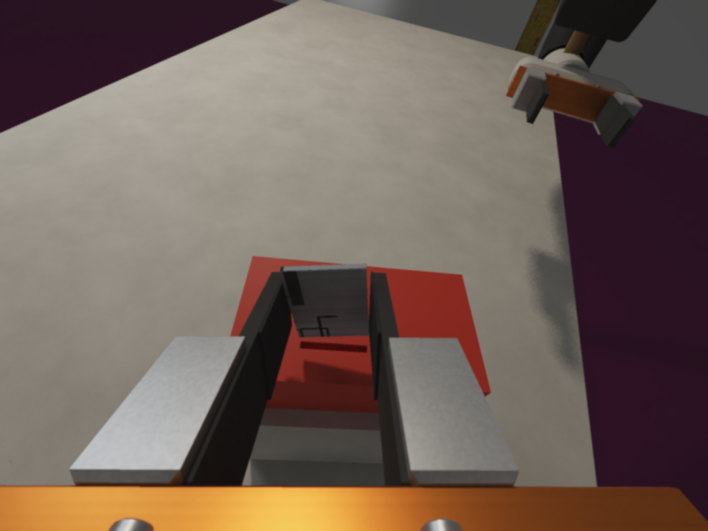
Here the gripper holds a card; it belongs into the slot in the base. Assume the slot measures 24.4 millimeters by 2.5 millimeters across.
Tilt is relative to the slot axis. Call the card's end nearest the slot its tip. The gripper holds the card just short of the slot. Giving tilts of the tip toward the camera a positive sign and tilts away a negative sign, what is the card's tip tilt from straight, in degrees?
+7°
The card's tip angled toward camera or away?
toward
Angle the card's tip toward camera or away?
away
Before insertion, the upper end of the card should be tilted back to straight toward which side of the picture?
Right
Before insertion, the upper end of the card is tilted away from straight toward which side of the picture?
Left
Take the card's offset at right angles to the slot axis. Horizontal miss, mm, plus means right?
-1 mm
